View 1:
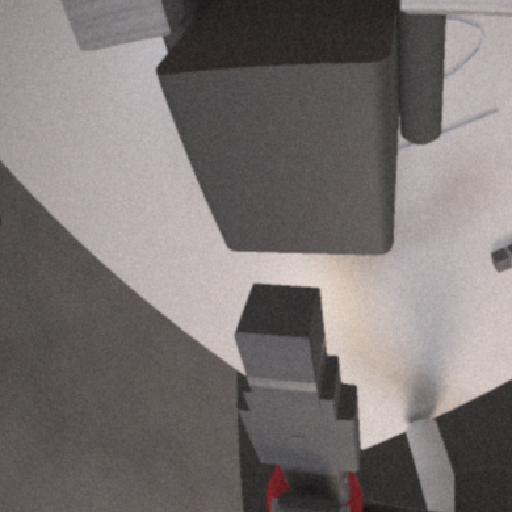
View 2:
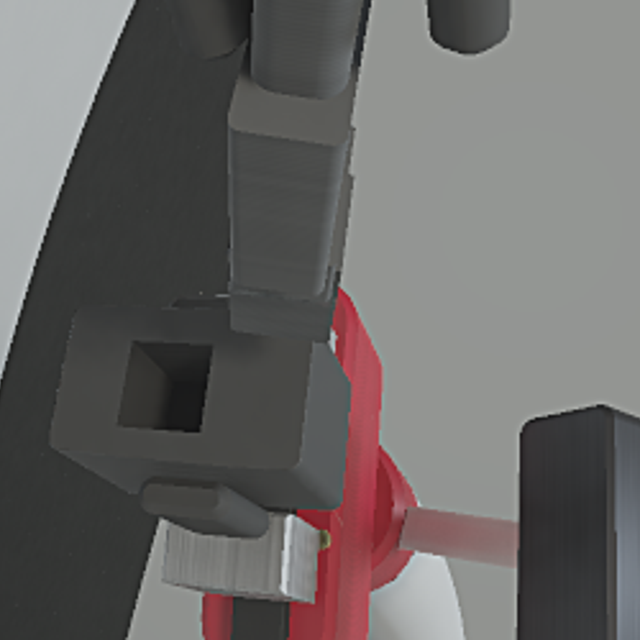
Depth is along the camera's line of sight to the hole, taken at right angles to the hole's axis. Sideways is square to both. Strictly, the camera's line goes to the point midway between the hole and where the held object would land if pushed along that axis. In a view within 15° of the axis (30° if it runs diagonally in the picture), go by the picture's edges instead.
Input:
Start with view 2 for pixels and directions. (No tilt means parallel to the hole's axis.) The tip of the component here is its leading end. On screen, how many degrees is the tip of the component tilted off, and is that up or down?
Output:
2°, down
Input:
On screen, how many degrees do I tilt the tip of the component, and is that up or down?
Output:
2°, up
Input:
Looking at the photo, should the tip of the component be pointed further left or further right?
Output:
It should be pointed further right.
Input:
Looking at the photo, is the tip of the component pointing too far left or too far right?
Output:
It's pointing too far left.
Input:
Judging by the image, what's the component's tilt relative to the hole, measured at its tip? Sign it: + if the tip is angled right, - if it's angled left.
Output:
-16°
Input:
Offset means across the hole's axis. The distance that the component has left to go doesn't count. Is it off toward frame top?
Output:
Yes
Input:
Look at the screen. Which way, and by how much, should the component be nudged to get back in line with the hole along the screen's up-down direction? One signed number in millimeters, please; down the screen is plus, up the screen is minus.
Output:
+9.4 mm
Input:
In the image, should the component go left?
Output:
Yes
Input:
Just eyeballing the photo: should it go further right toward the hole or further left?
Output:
It should go further left.
